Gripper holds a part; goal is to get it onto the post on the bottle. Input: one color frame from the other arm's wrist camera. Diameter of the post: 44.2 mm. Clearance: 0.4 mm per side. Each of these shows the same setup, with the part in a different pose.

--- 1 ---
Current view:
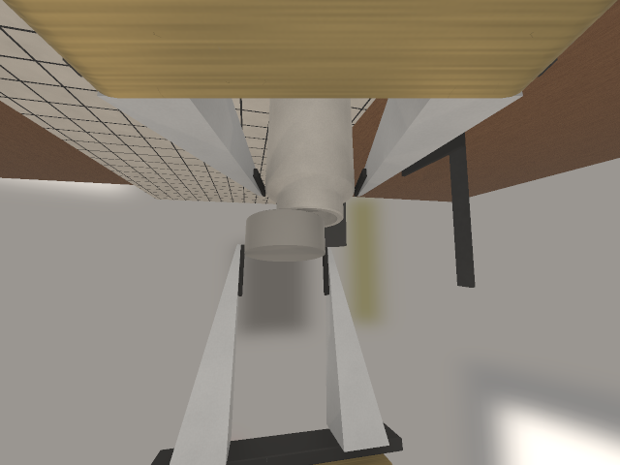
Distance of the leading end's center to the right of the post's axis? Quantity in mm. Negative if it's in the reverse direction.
-15.8

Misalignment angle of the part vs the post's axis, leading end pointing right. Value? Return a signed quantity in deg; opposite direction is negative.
-1
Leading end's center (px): (285,223)
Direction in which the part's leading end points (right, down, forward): [-0.02, -0.96, 0.29]

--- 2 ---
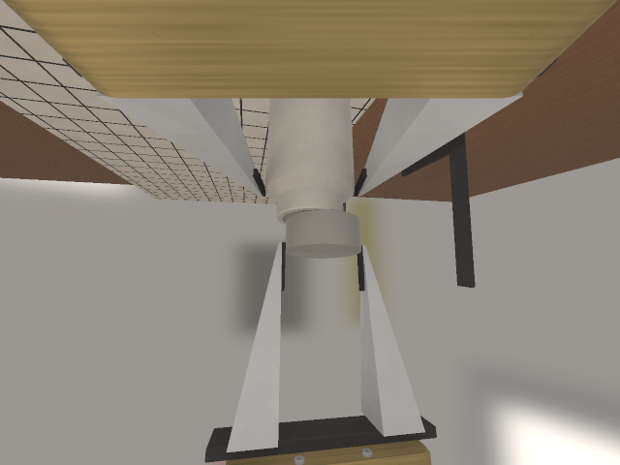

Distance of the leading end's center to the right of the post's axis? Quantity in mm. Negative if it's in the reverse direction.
8.5

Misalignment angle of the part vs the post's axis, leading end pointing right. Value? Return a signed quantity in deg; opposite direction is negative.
0
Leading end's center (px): (322,222)
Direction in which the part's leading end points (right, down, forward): [0.00, -0.96, 0.27]

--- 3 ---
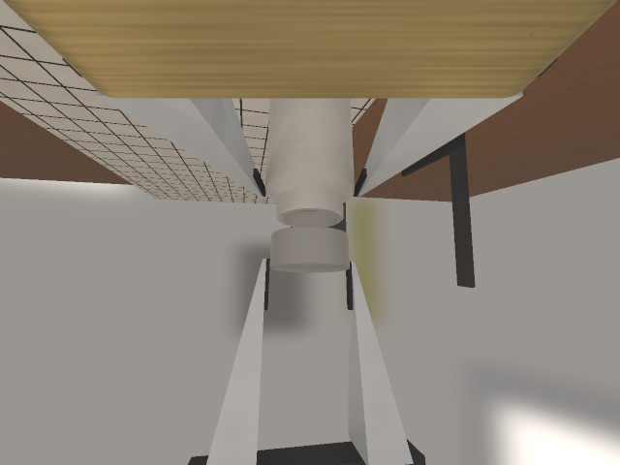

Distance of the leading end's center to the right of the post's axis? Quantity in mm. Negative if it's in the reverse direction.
0.0

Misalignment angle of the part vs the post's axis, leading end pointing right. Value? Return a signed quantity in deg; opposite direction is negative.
0
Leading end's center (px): (309,236)
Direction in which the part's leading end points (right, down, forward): [0.00, -0.97, 0.26]

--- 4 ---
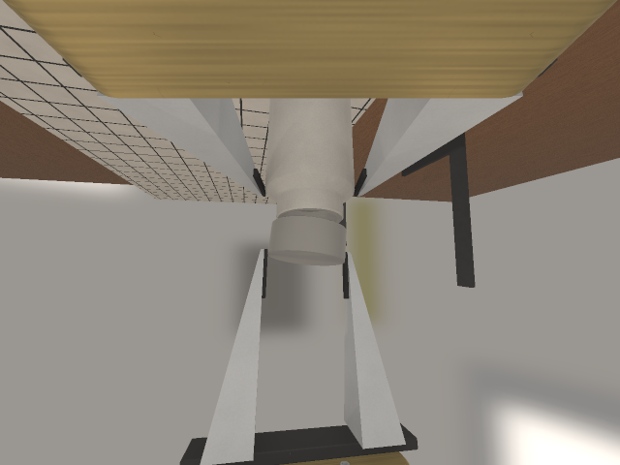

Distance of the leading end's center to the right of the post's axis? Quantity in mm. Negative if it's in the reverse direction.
-0.5

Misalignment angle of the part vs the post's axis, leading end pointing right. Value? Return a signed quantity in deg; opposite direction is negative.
5
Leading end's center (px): (309,228)
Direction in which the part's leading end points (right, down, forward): [0.10, -0.96, 0.28]

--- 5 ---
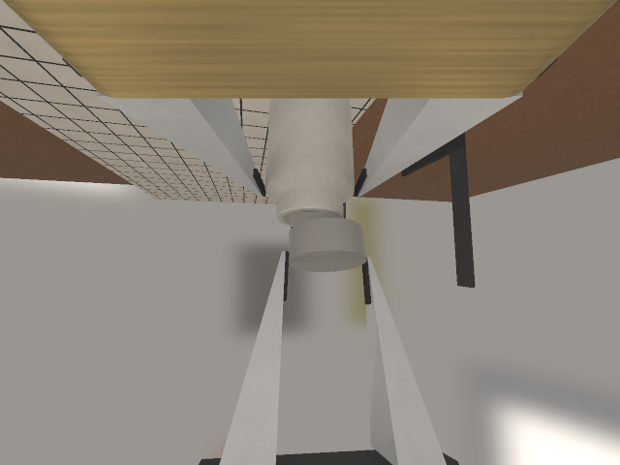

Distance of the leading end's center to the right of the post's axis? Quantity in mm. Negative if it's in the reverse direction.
10.6

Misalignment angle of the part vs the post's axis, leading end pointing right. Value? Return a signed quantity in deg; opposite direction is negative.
-2
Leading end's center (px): (325,233)
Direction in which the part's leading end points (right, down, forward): [-0.02, -0.92, 0.39]

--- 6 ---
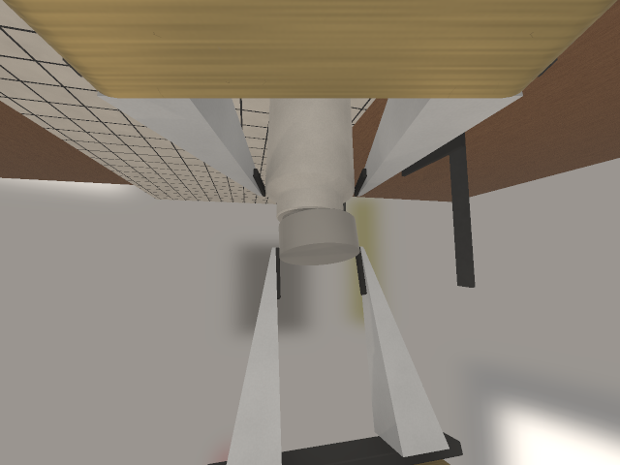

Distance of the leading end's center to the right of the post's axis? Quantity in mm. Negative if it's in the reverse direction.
4.7

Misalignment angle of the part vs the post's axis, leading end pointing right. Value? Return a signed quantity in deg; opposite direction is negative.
-4
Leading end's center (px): (317,225)
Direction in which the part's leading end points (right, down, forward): [-0.07, -0.93, 0.36]

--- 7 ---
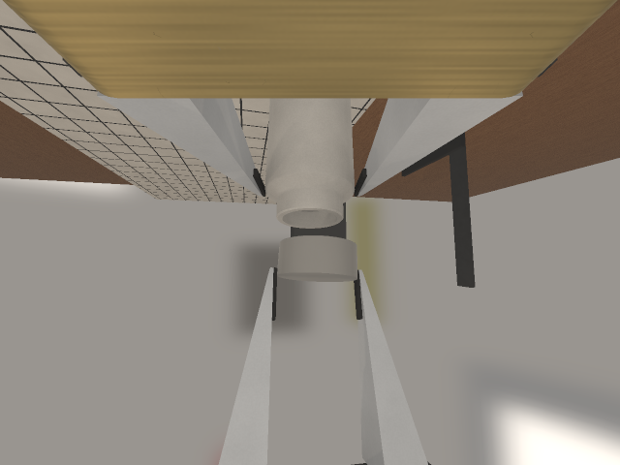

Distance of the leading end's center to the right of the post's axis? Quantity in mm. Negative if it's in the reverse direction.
5.3

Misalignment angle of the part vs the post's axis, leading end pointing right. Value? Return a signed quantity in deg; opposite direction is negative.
2
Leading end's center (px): (318,245)
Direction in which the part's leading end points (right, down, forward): [0.04, -0.96, 0.28]

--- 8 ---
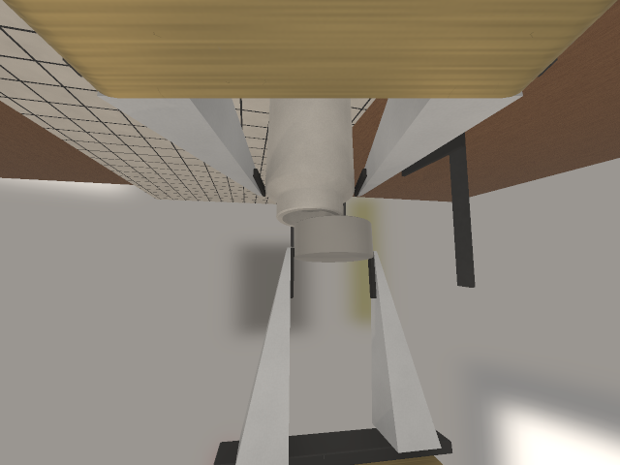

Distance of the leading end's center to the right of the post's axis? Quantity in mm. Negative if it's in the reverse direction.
14.6

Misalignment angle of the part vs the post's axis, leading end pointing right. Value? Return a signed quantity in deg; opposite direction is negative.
0
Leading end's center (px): (332,226)
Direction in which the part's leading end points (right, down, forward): [0.00, -0.97, 0.23]
